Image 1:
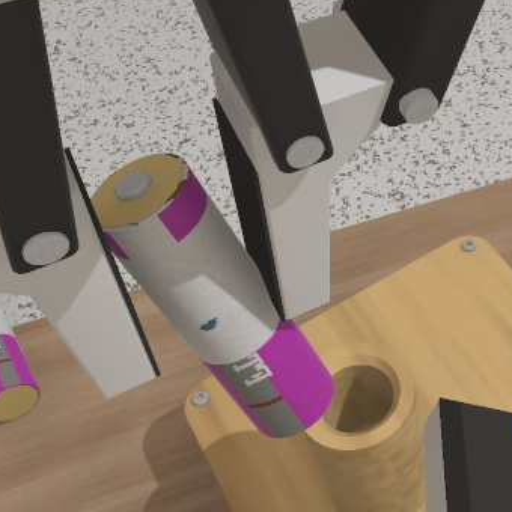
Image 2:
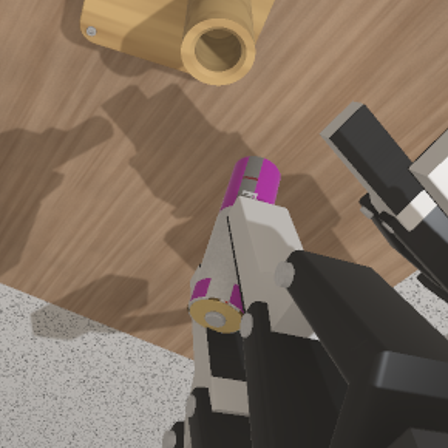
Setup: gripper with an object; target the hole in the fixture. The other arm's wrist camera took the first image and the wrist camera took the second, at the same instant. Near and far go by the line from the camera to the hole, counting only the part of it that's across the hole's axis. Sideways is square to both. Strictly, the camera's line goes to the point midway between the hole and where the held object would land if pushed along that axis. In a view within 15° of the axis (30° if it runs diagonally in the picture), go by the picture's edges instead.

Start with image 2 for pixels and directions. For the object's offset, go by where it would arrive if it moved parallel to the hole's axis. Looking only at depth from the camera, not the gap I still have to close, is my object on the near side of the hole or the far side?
It's on the far side.
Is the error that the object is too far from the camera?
Yes
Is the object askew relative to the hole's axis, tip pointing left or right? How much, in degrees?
Right, 14°
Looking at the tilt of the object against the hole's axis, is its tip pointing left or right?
Right
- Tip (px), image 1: [293, 400]
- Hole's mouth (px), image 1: [355, 394]
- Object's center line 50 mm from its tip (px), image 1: [135, 189]
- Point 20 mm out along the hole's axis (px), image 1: [338, 342]
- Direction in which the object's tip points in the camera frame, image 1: [0.28, 0.72, 0.64]
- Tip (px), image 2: [257, 173]
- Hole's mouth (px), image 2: [218, 53]
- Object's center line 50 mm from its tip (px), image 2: [215, 316]
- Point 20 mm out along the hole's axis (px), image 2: [217, 83]
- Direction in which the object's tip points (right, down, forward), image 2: [0.25, -0.64, 0.73]
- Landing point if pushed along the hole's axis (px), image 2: [252, 102]
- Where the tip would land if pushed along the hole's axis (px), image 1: [335, 501]
